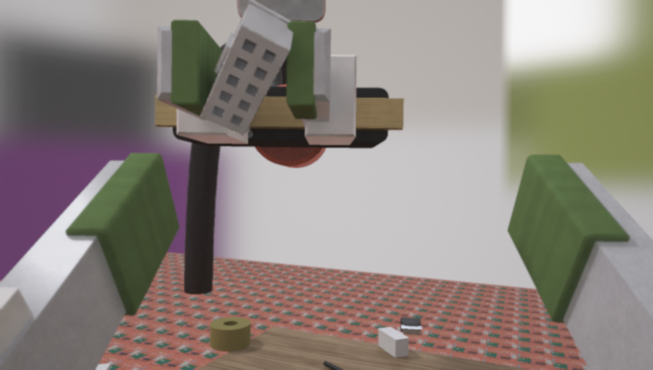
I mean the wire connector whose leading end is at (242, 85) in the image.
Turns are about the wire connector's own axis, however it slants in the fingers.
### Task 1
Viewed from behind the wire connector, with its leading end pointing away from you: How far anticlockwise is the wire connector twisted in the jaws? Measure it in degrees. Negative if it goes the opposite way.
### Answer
29

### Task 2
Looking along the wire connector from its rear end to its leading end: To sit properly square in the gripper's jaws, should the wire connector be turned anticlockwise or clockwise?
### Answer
Clockwise

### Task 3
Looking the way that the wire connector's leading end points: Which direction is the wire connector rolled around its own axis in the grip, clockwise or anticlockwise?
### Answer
Anticlockwise

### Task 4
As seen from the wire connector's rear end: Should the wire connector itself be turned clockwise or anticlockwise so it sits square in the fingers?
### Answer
Clockwise
